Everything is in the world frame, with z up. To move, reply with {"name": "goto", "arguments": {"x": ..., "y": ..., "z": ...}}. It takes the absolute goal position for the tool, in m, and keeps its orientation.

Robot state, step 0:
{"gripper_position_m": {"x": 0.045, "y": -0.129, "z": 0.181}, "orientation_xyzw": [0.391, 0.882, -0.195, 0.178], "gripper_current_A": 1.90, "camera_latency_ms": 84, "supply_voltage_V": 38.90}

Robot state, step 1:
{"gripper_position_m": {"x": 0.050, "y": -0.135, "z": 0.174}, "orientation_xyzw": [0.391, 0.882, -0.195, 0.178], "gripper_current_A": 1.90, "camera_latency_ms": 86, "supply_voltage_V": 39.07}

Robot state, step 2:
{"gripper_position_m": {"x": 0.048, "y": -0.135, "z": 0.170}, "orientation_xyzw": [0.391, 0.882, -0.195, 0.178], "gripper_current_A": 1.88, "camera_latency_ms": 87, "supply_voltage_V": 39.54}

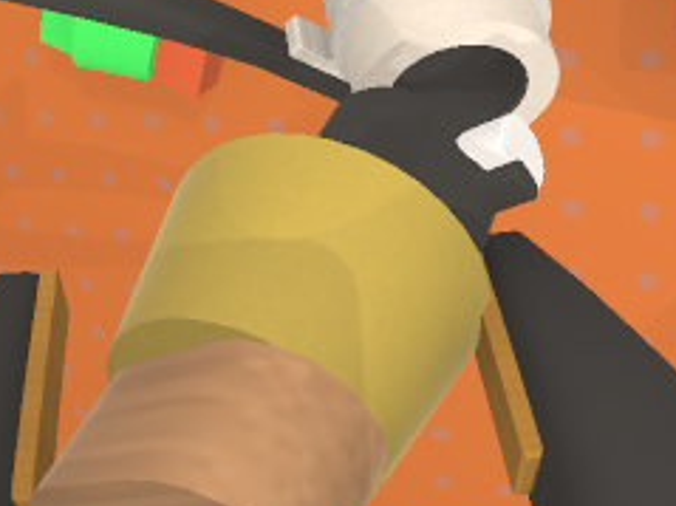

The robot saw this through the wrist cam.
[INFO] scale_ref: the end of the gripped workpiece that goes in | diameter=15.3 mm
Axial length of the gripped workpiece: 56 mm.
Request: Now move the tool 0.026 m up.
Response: {"name": "goto", "arguments": {"x": 0.048, "y": -0.135, "z": 0.196}}
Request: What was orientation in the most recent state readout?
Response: [0.391, 0.882, -0.195, 0.178]
